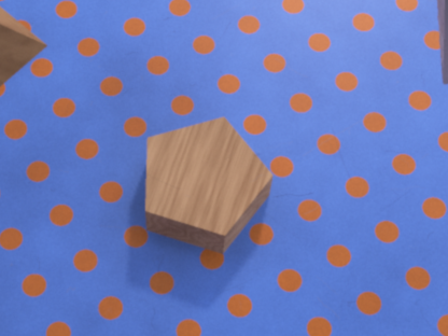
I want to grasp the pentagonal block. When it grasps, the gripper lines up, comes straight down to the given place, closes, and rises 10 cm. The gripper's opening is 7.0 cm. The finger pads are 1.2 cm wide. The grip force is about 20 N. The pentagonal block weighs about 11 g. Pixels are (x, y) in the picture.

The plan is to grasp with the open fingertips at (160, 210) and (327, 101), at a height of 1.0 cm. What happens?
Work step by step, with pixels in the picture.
Way in: a finger hits the pentagonal block at (145, 201).
Answer: A finger hits the pentagonal block on the way in.
